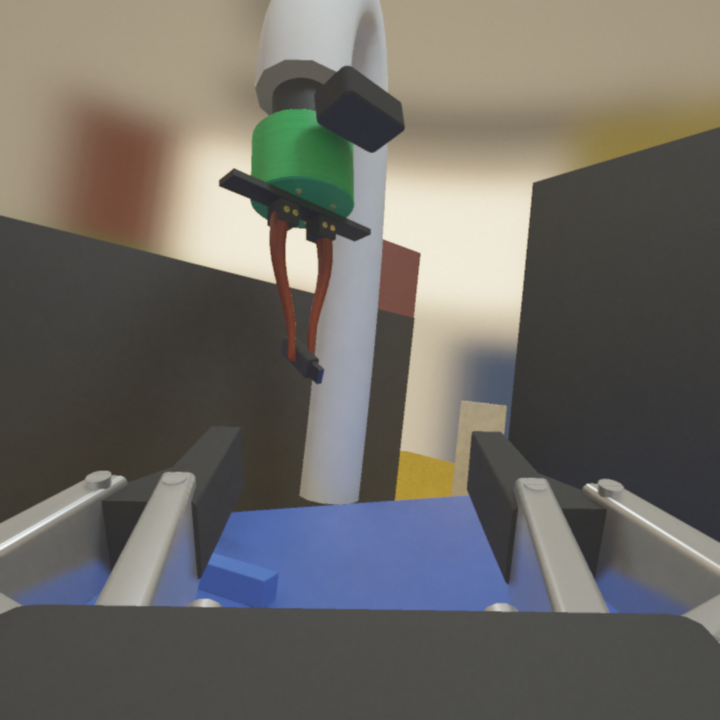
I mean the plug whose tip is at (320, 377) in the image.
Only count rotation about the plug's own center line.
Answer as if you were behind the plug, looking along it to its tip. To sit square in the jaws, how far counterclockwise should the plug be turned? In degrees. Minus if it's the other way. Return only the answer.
15
